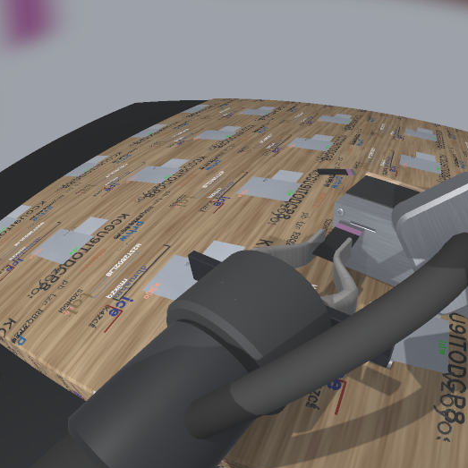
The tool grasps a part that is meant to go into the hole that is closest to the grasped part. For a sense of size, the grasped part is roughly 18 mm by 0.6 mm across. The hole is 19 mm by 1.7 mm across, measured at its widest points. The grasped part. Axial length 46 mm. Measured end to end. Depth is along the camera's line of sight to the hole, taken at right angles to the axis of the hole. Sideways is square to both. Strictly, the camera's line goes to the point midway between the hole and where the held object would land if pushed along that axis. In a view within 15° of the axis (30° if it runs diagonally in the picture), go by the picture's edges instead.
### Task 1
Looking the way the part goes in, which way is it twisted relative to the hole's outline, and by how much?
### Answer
Clockwise, 5°

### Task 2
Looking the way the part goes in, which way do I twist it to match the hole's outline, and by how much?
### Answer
Counterclockwise, 5°

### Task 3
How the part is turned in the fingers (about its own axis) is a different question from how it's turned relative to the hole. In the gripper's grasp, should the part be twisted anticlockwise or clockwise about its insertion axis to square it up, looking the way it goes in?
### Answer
Anticlockwise

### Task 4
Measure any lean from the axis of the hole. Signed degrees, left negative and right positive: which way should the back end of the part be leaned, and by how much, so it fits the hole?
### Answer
-3°

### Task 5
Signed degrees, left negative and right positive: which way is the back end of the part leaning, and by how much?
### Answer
+3°

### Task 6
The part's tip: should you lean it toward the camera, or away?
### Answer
toward

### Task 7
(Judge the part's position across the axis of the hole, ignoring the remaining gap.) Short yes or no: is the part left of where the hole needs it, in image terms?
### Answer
Yes
